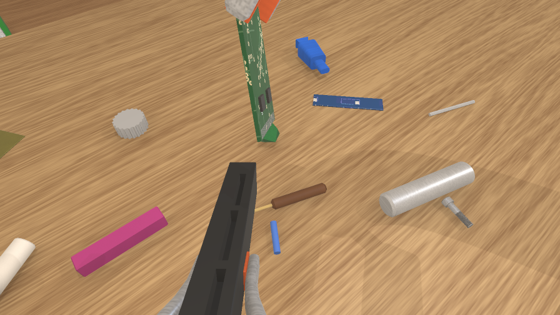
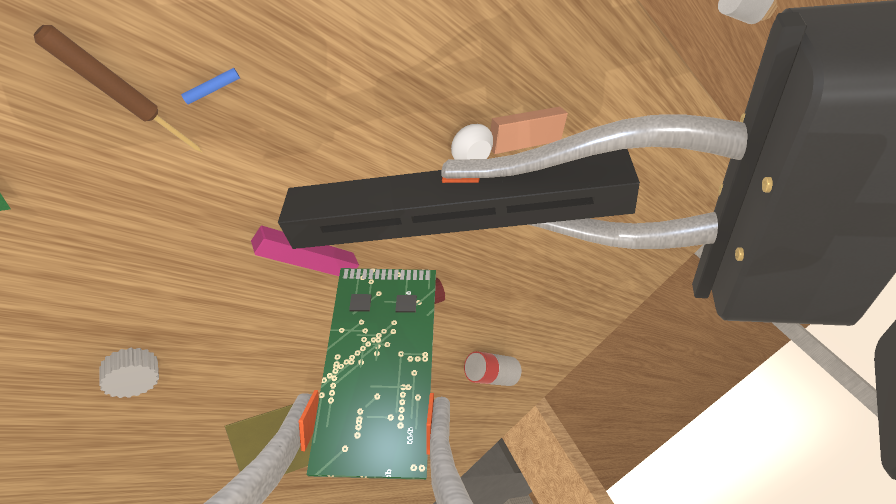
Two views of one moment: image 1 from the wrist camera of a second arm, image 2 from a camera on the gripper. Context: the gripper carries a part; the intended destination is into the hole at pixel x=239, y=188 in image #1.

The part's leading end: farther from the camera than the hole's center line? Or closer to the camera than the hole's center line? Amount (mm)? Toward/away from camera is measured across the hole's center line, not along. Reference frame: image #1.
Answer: closer, 19.4 mm

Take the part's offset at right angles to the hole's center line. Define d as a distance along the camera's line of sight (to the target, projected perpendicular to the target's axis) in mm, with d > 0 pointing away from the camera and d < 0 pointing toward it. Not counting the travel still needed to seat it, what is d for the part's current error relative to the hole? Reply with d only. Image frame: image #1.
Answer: -19.4

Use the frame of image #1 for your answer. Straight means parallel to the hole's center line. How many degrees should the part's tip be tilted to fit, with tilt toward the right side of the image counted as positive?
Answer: -8°

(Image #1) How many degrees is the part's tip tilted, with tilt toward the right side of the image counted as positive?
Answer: 8°

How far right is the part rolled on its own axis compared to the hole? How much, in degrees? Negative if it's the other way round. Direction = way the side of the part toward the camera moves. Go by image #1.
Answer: -8

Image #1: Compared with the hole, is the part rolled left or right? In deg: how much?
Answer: left, 8 deg

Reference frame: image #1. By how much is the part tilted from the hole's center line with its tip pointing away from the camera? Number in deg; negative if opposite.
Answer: -3

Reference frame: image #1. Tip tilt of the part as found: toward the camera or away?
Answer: As found, the tip is tilted 3° toward the camera.

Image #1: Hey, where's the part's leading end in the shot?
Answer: [267, 129]

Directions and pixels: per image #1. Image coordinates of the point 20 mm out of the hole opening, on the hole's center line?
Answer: [237, 152]

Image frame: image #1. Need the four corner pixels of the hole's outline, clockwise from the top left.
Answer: [239, 173], [246, 173], [239, 205], [231, 205]

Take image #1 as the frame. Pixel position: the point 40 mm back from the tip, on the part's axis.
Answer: [250, 26]

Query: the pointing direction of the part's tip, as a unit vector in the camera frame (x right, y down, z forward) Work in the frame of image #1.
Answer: [0.14, 0.92, 0.36]

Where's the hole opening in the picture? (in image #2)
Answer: [360, 225]

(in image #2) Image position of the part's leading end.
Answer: [388, 269]

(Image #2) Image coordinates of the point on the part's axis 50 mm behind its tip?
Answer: [371, 428]

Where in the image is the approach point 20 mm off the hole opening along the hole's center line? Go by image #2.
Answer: [354, 264]

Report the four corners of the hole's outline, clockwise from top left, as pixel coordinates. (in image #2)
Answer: [319, 226], [400, 217], [402, 224], [322, 232]

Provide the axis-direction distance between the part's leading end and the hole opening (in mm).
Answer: 37.7 mm

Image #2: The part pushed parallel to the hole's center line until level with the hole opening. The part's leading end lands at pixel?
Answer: [396, 191]

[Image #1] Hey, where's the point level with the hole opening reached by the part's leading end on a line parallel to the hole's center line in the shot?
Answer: [268, 207]
